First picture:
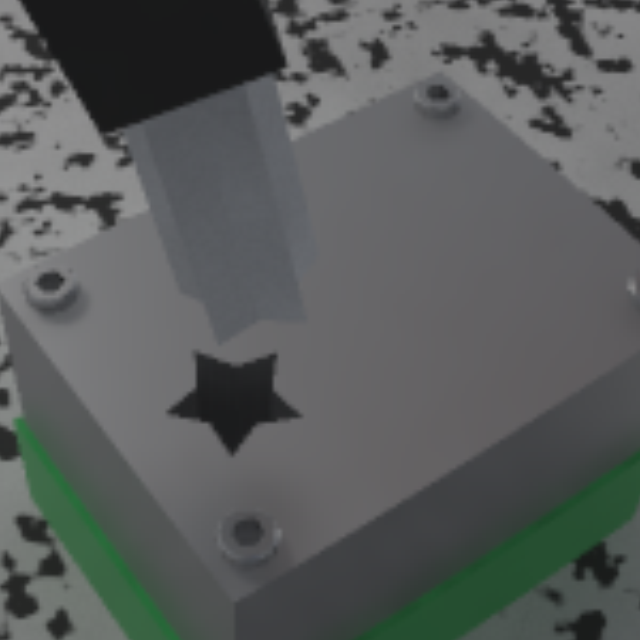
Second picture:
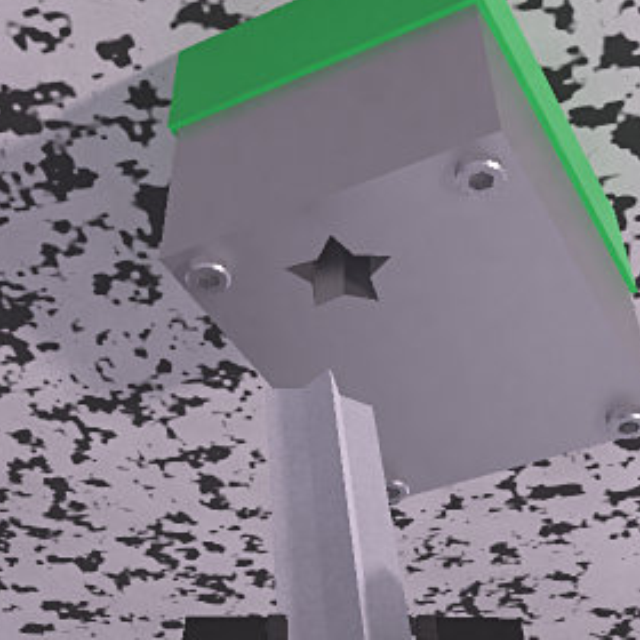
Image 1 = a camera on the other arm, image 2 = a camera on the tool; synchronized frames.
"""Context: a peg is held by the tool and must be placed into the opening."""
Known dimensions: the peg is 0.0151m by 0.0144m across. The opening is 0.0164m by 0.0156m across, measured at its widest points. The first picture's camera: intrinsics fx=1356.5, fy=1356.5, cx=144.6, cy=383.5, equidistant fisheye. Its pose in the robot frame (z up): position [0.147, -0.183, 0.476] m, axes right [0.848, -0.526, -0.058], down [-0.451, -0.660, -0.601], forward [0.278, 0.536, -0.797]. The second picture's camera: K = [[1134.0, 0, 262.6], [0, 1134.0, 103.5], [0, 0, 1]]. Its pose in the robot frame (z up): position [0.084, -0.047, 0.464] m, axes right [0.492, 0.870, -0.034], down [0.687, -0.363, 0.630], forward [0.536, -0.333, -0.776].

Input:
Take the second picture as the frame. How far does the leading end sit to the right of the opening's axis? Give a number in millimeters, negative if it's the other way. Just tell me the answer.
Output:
-3.9
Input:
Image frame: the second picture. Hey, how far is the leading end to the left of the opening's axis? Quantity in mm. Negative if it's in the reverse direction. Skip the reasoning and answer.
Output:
3.9
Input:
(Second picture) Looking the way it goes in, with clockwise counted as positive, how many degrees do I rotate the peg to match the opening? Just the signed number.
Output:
-25
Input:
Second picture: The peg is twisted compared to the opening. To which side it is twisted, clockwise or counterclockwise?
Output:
Clockwise
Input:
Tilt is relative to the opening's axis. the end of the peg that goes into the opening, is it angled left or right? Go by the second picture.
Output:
left
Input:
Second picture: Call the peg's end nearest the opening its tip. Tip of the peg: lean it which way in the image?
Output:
Right
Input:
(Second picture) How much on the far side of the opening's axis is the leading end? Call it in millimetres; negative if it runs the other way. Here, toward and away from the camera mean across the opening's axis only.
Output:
1.8
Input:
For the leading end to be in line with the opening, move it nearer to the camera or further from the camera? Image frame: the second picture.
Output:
nearer
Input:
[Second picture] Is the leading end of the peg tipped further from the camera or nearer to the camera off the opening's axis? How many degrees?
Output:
further, 11°
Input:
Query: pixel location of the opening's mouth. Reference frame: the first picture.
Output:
(234, 397)
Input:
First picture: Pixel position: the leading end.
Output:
(254, 295)
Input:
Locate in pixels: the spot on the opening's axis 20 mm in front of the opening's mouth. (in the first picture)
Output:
(232, 286)
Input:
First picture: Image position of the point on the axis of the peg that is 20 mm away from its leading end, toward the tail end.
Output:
(211, 151)
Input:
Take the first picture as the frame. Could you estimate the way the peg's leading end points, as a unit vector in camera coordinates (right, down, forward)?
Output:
[0.26, 0.63, 0.73]
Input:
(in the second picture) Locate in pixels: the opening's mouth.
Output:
(339, 274)
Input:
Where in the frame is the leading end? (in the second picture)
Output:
(314, 407)
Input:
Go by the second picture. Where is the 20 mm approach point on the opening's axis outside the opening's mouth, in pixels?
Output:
(342, 382)
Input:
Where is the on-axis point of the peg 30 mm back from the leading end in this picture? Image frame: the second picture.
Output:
(333, 591)
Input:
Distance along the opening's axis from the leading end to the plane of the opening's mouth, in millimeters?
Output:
22.9 mm
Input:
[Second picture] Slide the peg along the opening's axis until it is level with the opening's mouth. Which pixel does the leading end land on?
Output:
(313, 282)
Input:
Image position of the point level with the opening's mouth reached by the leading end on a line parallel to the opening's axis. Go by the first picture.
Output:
(253, 422)
